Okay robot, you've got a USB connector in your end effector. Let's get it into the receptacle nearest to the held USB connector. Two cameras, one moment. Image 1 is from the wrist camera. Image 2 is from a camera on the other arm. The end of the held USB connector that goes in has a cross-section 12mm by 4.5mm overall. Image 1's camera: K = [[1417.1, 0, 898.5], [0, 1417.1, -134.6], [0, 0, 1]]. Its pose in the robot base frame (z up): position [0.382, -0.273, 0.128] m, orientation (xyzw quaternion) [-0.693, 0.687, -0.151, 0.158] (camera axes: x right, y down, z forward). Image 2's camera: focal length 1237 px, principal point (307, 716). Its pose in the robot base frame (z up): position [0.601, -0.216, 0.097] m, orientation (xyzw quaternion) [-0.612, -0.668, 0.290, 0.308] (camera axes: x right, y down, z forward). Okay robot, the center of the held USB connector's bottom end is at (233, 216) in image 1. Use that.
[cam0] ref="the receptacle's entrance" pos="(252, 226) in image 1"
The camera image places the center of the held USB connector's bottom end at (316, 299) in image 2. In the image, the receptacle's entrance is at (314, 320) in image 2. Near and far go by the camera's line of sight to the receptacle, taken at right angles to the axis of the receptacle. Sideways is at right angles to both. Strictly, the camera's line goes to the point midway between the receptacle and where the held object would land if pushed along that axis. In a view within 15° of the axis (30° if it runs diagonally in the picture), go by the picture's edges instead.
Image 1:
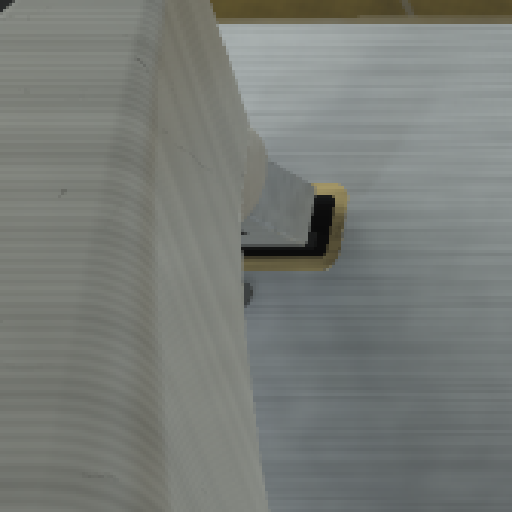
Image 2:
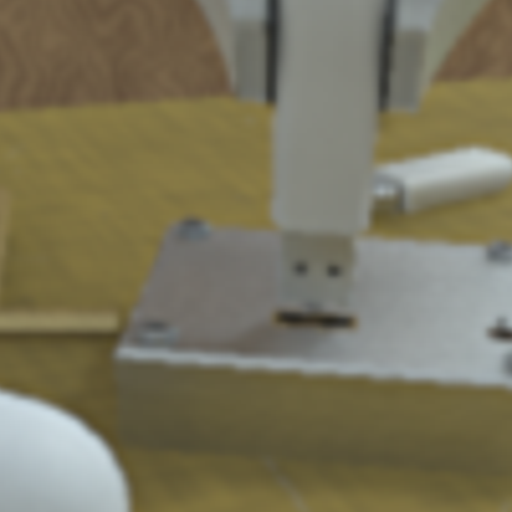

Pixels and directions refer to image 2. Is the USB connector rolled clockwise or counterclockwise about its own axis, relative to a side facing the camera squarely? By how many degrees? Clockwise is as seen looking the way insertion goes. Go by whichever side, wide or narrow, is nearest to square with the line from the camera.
Hard to tell from this view: probably between 30 deg clockwise and 3 deg counterclockwise. A closer look or another angle would help.

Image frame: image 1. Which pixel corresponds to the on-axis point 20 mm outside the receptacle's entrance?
(123, 166)

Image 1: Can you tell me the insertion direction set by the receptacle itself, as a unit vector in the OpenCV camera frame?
[0.01, 0.43, 0.90]

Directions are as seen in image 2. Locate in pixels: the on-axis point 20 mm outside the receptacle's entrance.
(322, 194)

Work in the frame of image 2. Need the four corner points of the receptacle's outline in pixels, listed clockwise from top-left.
(278, 311), (352, 317), (351, 329), (276, 323)

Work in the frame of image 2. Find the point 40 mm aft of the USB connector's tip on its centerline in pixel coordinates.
(331, 23)

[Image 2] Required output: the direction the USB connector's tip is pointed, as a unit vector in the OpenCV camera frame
[-0.05, 0.76, 0.64]

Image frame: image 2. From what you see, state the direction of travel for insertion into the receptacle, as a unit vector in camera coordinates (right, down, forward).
[-0.06, 0.76, 0.64]

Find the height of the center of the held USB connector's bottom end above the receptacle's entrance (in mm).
4 mm

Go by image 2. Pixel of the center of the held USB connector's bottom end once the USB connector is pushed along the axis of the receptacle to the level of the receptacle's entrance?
(314, 320)

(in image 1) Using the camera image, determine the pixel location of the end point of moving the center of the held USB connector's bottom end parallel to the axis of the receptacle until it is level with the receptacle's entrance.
(252, 225)
